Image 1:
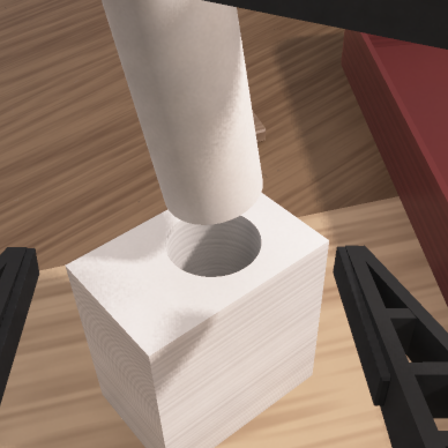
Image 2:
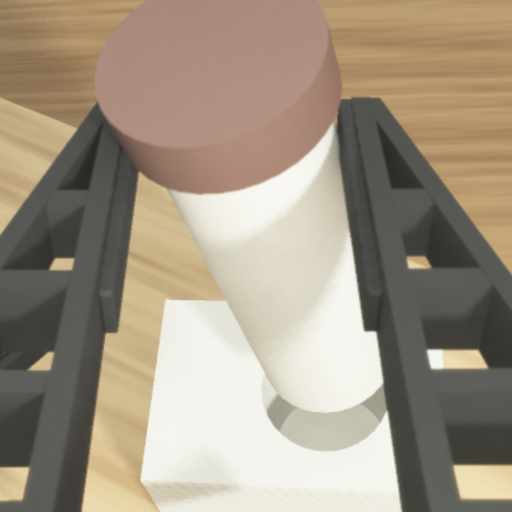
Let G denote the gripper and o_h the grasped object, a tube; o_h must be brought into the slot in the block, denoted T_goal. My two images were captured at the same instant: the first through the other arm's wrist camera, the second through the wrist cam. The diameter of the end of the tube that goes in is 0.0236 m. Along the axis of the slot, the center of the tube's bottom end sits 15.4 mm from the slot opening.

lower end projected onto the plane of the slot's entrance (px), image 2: (331, 385)
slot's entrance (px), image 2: (325, 387)
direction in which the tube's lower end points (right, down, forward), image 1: [0.20, 0.63, 0.75]
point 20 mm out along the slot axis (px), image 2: (320, 341)
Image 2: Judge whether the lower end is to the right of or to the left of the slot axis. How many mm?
right, 1.3 mm
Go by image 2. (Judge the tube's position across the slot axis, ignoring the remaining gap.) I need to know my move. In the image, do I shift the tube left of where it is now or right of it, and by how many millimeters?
Left of it, 1.3 mm
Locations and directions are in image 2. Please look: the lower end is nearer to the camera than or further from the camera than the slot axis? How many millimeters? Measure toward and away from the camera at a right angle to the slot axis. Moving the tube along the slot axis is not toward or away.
further, 0.3 mm
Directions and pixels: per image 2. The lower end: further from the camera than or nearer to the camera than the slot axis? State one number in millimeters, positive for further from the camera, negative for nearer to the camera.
0.3
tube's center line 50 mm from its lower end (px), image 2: (262, 185)
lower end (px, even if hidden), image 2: (328, 350)
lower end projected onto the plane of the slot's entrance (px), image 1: (215, 238)
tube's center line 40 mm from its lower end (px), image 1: (178, 39)
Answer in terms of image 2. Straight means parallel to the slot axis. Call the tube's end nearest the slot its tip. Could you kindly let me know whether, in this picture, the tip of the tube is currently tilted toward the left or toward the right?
The tip is tilted toward the right.
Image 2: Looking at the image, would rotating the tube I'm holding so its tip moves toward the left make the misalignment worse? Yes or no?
No
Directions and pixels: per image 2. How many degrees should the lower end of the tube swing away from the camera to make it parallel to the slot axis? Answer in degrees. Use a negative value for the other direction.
3
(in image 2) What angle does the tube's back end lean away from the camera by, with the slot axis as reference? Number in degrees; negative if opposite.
3
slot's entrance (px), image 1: (213, 242)
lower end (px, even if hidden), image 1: (213, 191)
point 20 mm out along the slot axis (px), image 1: (209, 179)
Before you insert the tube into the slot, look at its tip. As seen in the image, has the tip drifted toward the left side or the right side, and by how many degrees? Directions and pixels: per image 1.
The right side, 8 degrees
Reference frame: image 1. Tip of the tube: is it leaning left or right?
Right.
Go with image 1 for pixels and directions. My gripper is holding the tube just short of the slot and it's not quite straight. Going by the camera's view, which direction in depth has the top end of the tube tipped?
Toward the camera
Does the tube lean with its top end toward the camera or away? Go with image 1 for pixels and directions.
toward
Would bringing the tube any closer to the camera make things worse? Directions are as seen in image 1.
No
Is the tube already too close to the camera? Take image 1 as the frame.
No
